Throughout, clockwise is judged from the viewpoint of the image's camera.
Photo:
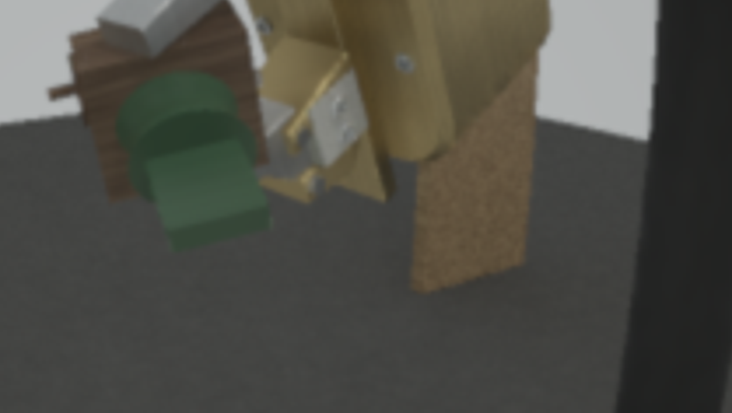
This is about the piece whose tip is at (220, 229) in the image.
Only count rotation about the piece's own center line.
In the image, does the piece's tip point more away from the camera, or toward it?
Toward

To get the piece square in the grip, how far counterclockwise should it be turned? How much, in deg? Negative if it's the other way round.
10
